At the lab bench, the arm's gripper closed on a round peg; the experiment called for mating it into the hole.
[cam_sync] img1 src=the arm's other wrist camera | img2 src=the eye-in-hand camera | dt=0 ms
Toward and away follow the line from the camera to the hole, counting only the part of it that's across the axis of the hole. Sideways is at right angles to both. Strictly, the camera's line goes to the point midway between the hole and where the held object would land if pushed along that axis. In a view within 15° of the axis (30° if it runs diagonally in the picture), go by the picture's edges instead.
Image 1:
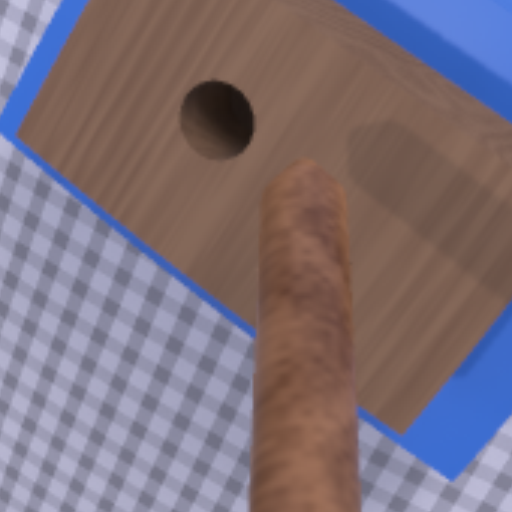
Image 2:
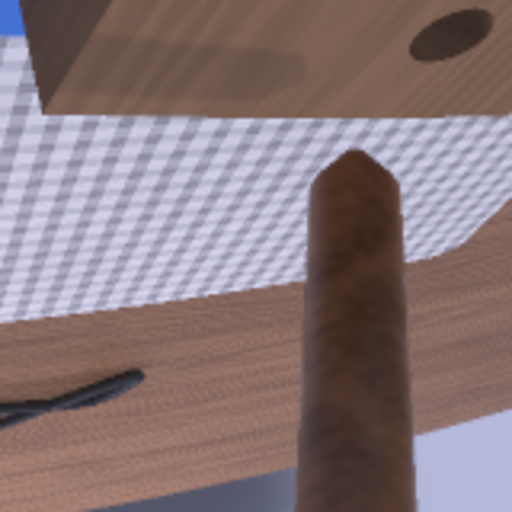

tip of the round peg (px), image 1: x=303, y=169
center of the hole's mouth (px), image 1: x=216, y=120
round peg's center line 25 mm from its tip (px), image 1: x=304, y=281
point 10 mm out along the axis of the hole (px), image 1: x=193, y=130
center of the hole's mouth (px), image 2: x=452, y=36
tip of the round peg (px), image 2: x=354, y=160
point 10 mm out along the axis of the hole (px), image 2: x=475, y=87
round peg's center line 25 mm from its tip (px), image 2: x=355, y=279
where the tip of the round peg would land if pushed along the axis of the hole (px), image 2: x=319, y=65
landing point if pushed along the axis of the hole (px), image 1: x=335, y=147
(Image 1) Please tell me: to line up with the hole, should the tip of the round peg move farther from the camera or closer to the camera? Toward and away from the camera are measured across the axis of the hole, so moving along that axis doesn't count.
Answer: farther
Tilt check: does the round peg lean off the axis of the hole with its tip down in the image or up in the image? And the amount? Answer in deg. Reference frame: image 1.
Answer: 32° up
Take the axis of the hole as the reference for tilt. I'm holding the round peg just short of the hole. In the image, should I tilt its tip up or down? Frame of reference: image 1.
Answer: Down
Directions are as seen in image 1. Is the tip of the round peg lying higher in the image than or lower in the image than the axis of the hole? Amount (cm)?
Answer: 1.43 cm lower
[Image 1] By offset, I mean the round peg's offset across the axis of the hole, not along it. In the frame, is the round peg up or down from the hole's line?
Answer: It's down from the line in the frame.
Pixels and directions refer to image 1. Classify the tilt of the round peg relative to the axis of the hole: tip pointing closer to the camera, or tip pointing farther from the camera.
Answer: farther
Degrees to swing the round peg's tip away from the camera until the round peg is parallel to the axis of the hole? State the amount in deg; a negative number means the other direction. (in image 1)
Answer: -2
